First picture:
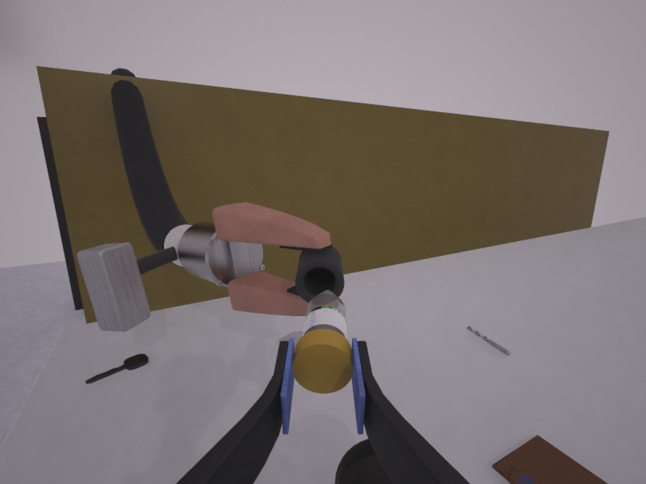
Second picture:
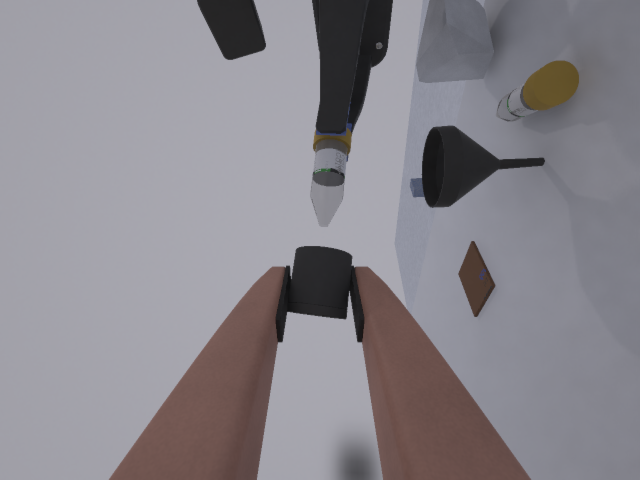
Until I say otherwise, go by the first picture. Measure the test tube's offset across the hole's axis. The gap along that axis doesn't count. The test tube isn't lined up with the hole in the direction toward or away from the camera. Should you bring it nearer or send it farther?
Farther

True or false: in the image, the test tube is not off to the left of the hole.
True

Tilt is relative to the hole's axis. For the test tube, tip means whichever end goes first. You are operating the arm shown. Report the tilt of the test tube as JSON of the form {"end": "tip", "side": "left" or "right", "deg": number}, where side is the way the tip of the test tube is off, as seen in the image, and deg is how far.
{"end": "tip", "side": "right", "deg": 2.7}

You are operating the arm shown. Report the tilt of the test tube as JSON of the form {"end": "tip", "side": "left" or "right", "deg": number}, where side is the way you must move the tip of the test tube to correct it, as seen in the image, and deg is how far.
{"end": "tip", "side": "left", "deg": 2.7}
